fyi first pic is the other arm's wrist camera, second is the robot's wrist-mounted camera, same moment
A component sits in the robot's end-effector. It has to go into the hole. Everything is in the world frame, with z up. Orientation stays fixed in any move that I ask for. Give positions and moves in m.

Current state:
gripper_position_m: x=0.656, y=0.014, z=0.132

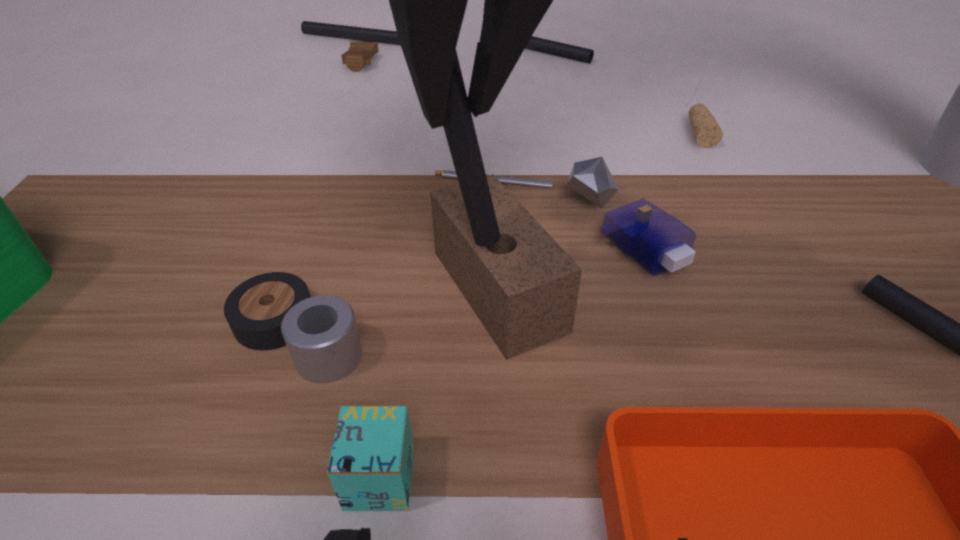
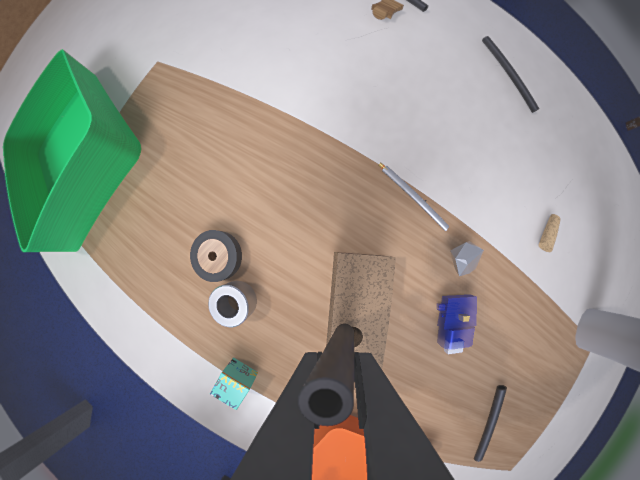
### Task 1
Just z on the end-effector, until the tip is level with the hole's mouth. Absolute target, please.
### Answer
x=0.656, y=0.014, z=0.130
